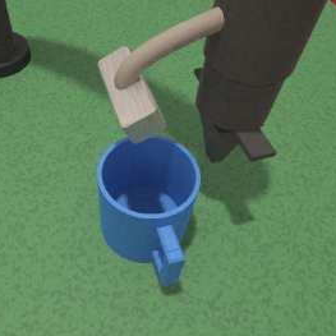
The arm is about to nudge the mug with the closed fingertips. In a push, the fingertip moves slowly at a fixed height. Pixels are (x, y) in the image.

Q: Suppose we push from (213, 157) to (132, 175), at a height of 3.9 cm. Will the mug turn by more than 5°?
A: Yes
